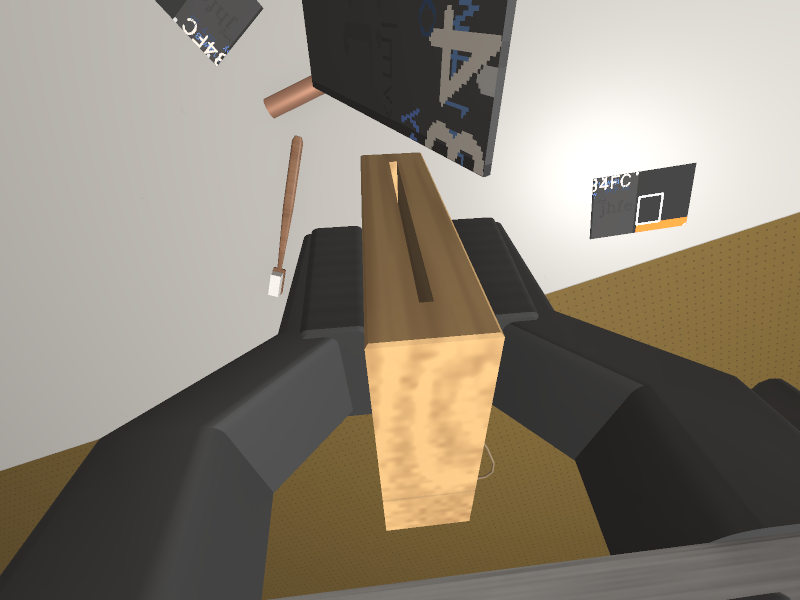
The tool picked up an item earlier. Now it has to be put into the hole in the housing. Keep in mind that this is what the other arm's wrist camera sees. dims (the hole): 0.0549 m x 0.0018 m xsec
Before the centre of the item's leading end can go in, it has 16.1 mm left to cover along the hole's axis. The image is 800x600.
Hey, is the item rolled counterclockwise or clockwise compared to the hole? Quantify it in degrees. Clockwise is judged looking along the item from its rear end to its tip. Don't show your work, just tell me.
counterclockwise, 22.7°

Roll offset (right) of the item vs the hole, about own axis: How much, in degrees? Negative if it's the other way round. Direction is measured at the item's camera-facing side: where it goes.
+22.7

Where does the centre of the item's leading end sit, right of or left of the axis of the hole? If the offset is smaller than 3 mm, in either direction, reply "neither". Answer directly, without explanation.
left

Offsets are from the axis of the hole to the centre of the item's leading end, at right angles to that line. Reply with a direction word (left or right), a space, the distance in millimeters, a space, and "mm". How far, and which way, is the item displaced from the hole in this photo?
left 4.6 mm

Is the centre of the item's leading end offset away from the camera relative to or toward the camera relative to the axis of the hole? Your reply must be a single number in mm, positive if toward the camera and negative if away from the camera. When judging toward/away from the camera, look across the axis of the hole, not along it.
+3.1

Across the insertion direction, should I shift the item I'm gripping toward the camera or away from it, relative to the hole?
I should shift it away from the camera.

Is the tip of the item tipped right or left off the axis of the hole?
left

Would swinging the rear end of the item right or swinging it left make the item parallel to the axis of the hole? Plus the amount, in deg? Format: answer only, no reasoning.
left, 1.6°

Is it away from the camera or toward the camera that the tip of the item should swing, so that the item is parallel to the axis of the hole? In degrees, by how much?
toward, 1.2°
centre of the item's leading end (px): (372, 117)
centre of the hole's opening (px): (404, 209)
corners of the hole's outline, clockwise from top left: (389, 162), (396, 162), (433, 298), (418, 300)
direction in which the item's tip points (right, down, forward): [-0.01, 0.78, 0.62]
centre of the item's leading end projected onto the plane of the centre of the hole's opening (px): (378, 217)
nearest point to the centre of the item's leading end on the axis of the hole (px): (402, 112)
